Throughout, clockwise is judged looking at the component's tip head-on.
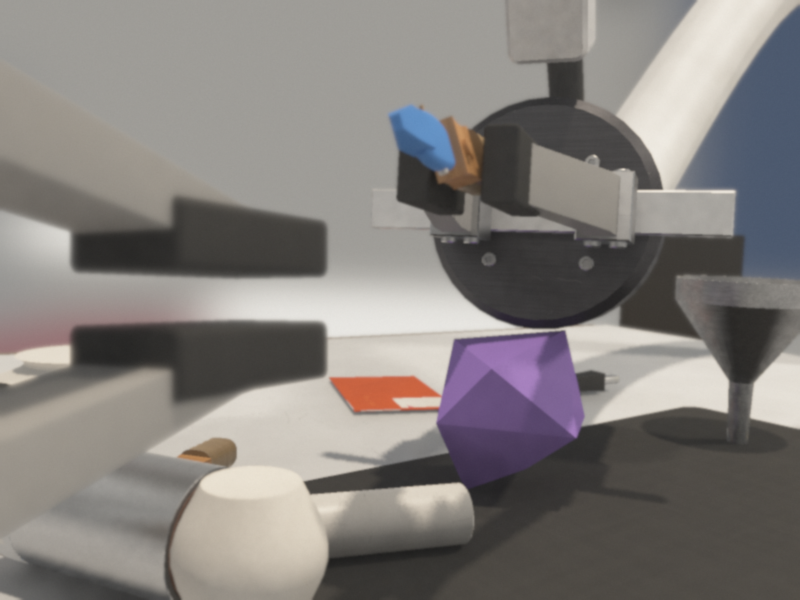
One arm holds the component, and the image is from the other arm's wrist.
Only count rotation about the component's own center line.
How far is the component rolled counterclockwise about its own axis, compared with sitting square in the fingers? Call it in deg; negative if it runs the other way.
19

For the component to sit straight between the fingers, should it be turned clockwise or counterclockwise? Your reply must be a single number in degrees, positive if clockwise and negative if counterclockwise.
19
